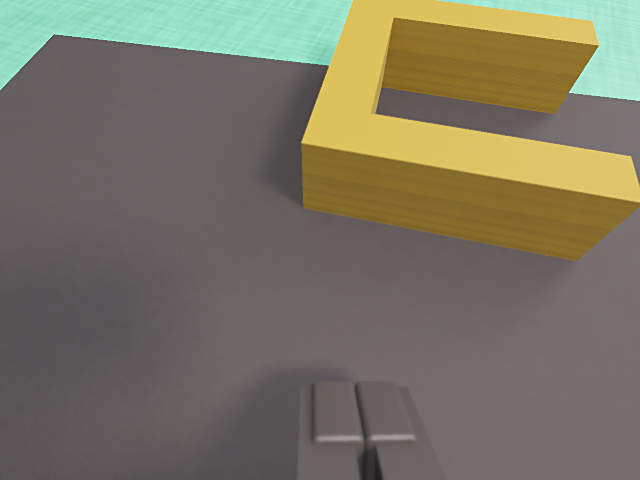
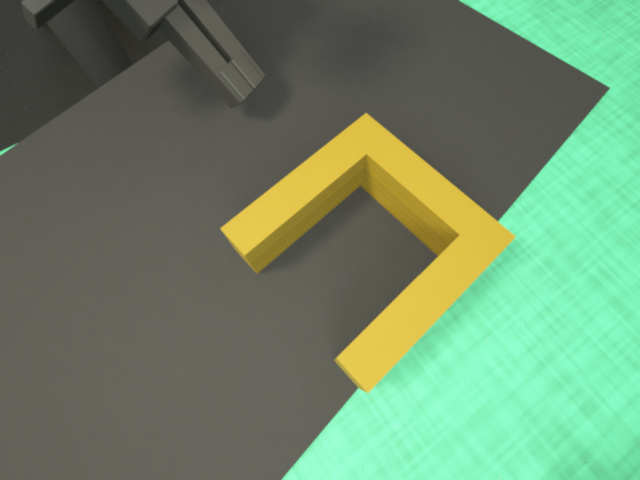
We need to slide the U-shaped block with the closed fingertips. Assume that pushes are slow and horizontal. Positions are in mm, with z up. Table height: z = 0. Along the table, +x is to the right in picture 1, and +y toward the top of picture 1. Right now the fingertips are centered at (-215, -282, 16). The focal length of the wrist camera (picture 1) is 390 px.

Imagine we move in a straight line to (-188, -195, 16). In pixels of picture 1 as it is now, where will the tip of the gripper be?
(418, 152)

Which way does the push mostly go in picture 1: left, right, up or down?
up

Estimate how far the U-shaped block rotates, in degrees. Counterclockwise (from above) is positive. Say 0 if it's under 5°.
0

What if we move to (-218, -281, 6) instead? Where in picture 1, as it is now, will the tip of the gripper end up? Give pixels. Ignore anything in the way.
(339, 414)

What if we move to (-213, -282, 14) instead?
(361, 416)
